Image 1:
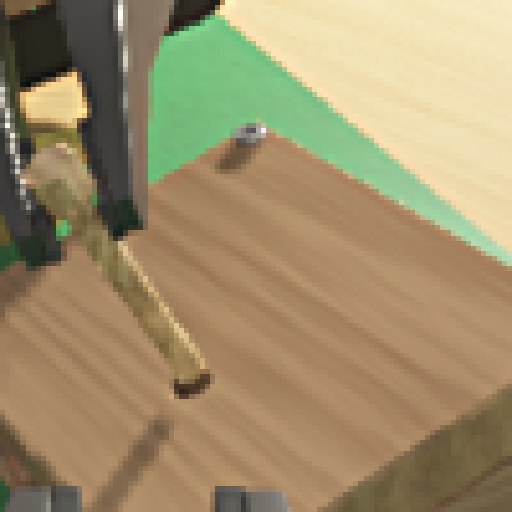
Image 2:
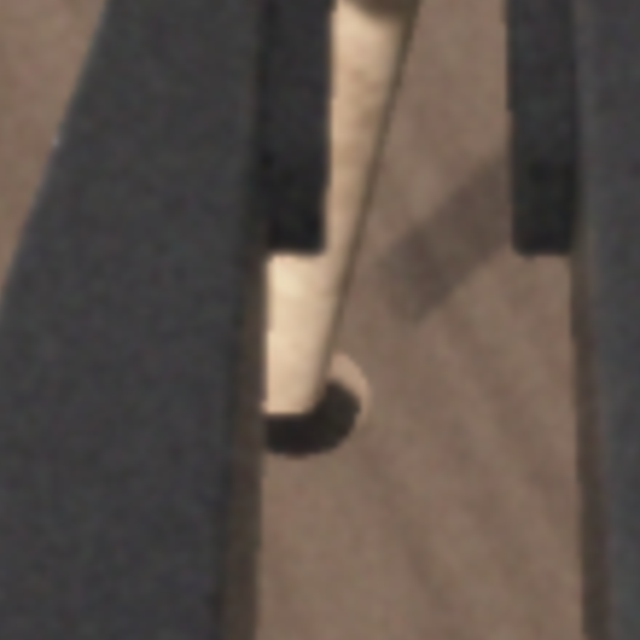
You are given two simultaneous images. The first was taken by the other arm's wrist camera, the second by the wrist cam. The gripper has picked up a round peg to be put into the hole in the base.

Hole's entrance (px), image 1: (189, 382)
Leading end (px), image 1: (190, 370)
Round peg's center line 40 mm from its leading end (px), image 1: (66, 192)
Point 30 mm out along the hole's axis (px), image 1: (139, 228)
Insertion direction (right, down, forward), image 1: [0.27, 0.63, 0.73]
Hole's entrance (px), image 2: (299, 400)
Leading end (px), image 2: (281, 379)
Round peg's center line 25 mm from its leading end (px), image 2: (361, 28)
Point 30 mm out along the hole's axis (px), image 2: (248, 6)
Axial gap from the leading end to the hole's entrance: 2.2 mm
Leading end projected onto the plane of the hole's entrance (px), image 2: (284, 403)
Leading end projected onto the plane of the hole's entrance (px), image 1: (194, 380)

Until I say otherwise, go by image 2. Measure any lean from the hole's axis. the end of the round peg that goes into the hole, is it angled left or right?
left

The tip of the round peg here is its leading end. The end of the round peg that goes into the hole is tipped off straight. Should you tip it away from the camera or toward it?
away

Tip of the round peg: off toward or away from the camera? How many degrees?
Toward, 3°

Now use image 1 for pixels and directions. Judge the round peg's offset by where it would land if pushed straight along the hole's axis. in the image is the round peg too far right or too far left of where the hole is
too far right

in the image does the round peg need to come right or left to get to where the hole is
left
